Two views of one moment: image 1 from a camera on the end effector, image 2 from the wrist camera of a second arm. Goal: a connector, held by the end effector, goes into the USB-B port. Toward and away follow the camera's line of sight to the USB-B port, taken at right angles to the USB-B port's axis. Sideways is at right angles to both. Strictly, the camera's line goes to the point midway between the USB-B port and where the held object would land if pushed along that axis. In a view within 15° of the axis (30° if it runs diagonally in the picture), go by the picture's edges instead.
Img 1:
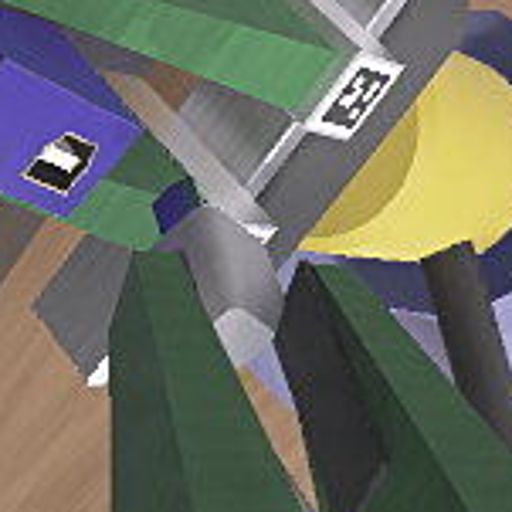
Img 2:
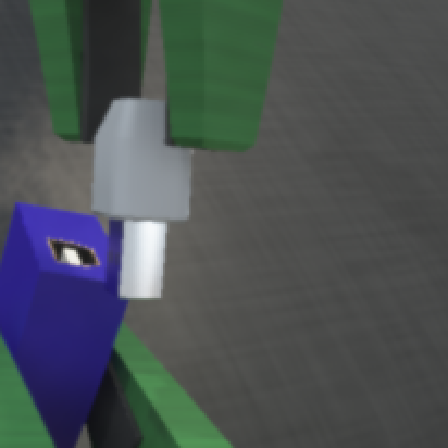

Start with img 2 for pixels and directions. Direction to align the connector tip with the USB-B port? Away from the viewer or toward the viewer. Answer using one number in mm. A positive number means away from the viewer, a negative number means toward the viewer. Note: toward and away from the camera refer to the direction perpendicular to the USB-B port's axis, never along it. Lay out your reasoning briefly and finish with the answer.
Img 2: tip at [133, 295], USB-B port at [74, 253]
Img 1: tip at [186, 200], USB-B port at [63, 162]
Let g be the gap along the axis, d the offset away from img 2's camera, and s the offset to the right in img 2
s ≈ 11.7 mm
In img 2 it looks -3.4 mm out along the axis: 0.92 g + 0.39 d - 0.02 s = -3.4
In img 1 it looks 15.2 mm out along the axis: 0.77 g - 0.64 d + 0.02 s = 15.2
Solving: g = 4.3 mm, d = -18.2 mm
=> 18.2
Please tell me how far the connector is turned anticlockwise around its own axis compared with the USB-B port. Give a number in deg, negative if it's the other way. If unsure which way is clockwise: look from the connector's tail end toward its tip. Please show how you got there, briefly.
Across its tip, its midline runs from [111, 294] to [154, 296]
Matched to the USB-B port, that would run from [111, 294] to [154, 296]
So it's rolled about 0°
=> 0
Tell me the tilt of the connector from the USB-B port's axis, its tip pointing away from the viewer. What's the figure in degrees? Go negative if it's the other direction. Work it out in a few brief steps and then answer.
If it were straight, the connector would be seen about 66° from end-on
It's seen about 82° from end-on
Its tail end leans 82 - 66 = 16° away from the viewer, so its tip points toward the viewer
=> -16
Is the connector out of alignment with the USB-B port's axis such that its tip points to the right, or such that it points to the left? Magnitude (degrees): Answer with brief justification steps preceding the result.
Tip at [133, 295]
20 mm back along its center line: [141, 166]
If it were straight, that would be at [170, 177]
The difference has a component of 30.3 px to the left
At about 6.54 px/mm, that's 30.3 / 6.54 = 4.6 mm
Its tail end leans asin(4.6 / 20) = 13° that way, so its tip points to the right
=> Right, 13 deg
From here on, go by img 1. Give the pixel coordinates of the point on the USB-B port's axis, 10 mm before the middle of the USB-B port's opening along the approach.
[97, 209]
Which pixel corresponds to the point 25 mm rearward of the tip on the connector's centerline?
[226, 313]
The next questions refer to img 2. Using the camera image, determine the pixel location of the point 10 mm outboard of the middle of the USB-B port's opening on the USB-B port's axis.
[88, 202]
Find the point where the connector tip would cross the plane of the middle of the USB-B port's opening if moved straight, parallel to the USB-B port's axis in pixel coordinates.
[125, 318]
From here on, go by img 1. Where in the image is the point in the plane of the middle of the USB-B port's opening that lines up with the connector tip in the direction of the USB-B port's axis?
[172, 181]
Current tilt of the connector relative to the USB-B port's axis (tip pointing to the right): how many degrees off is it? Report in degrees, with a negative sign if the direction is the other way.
12
